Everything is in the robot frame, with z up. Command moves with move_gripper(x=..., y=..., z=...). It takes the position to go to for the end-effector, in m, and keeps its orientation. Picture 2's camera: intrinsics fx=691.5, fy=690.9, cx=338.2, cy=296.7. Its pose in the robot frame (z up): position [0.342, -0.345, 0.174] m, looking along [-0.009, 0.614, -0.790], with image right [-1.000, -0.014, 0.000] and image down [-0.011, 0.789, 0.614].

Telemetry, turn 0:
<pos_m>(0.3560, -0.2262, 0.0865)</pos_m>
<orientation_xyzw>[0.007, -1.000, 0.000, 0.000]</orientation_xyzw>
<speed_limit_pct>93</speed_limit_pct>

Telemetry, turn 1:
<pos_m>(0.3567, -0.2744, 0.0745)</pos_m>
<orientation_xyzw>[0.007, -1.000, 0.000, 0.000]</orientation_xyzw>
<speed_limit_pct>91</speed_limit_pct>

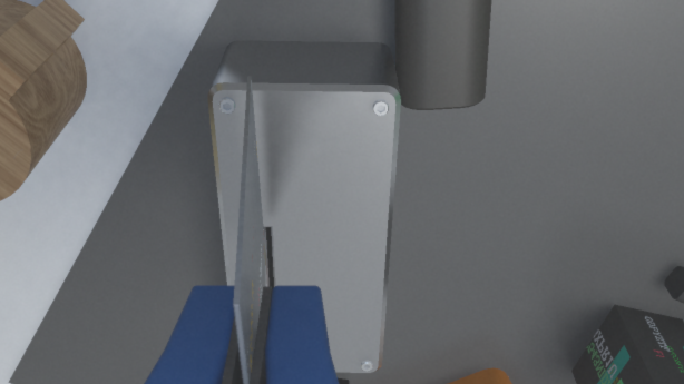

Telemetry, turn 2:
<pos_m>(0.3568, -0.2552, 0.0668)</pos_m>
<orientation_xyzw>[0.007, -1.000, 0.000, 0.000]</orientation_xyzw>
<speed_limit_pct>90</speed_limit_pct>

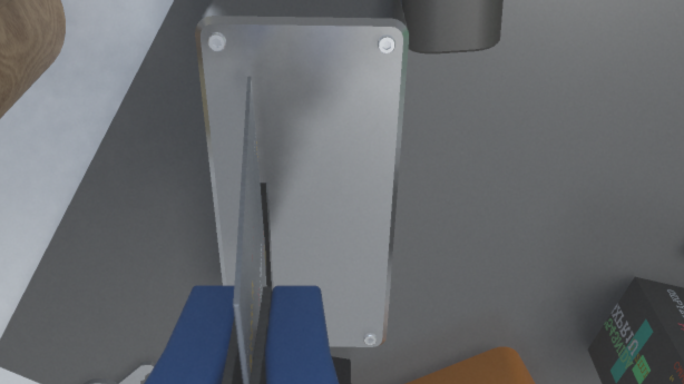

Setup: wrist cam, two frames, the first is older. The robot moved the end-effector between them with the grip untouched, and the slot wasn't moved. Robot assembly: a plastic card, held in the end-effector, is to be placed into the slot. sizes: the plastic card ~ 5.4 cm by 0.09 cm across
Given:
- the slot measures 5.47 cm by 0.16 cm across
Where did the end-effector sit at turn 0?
(0.3560, -0.2262, 0.0865)

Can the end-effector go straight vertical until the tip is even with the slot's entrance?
move_gripper(x=0.3568, y=-0.2552, z=0.0623)
